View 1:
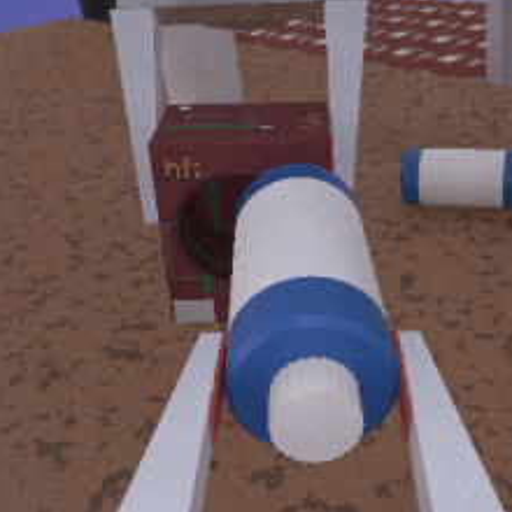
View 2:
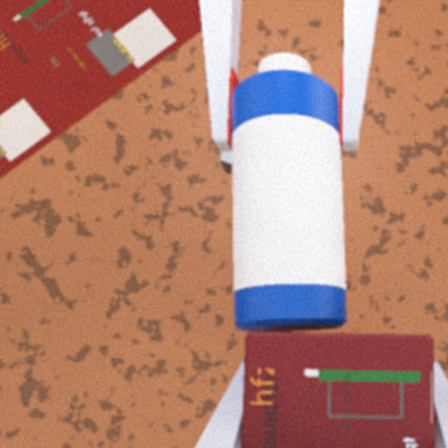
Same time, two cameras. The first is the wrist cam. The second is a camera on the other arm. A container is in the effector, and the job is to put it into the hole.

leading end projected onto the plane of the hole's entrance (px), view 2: (291,336)
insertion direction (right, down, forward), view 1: [-0.02, -0.50, 0.86]
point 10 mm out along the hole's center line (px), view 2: (347,313)
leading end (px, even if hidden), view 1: (297,217)
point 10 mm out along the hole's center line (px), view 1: (237,248)
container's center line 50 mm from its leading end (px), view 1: (304,295)
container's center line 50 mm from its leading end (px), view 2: (288,201)
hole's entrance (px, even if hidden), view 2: (346,338)
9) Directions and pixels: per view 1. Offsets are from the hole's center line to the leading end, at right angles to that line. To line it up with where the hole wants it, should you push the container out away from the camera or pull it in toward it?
Push out
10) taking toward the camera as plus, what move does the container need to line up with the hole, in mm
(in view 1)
-11.0 mm
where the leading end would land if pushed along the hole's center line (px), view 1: (297,213)
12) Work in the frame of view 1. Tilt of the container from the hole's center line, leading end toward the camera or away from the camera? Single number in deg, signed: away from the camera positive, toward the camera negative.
1
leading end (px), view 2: (291,328)
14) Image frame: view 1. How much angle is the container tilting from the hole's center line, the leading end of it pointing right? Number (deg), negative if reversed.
-3
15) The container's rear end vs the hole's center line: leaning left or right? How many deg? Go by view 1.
right, 3°
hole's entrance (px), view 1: (239,234)
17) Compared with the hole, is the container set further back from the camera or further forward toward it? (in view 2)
Further forward
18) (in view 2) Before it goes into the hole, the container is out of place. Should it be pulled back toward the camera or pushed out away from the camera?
Pushed out
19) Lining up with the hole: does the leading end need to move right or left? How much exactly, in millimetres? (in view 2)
right, 21.5 mm
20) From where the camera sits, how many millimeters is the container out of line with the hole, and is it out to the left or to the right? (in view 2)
21.5 mm, to the left
